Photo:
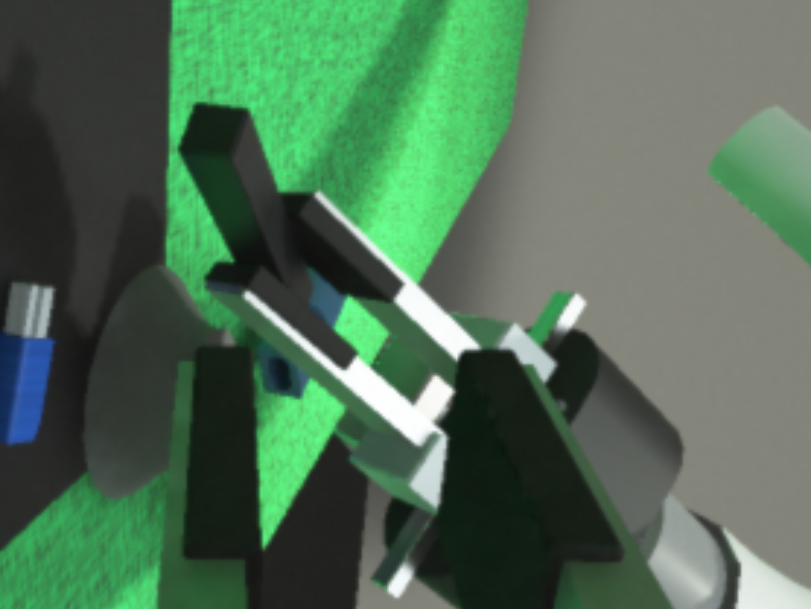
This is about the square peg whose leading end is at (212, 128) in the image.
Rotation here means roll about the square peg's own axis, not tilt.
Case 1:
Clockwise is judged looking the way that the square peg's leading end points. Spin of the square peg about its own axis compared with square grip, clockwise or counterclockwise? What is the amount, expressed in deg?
Clockwise, 19°

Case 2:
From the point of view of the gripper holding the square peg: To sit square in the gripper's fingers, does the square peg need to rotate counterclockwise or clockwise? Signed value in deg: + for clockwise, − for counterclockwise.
-19

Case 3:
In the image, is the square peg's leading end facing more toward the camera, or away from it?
Toward
